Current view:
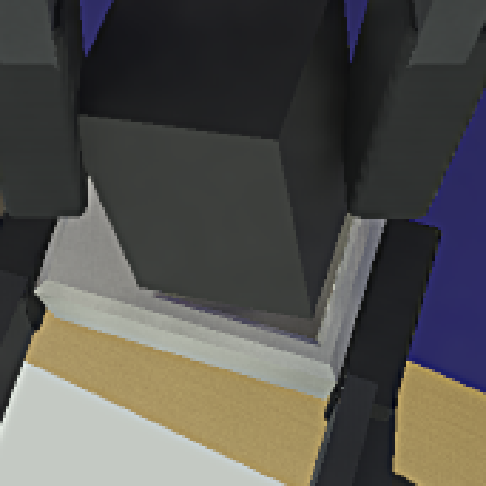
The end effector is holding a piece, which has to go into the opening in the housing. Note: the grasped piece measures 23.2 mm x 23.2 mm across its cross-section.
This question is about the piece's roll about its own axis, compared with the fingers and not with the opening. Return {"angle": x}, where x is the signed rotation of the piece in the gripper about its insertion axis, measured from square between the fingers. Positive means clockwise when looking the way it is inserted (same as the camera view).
{"angle": 19.4}

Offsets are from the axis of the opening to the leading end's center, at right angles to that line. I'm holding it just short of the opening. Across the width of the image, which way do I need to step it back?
To the right.

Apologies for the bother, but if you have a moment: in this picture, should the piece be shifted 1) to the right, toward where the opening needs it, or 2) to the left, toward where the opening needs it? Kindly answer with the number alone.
1

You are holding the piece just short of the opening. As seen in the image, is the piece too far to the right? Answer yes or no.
No

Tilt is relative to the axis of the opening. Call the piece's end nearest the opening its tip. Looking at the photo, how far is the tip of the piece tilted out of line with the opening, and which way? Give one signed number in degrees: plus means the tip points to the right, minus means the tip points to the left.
8.8°

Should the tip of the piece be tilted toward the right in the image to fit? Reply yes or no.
no

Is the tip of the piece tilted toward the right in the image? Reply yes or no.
yes

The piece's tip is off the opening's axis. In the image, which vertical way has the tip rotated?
Down

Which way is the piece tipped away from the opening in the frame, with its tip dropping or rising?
dropping

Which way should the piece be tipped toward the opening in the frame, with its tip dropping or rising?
rising

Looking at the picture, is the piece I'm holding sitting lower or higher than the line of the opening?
lower
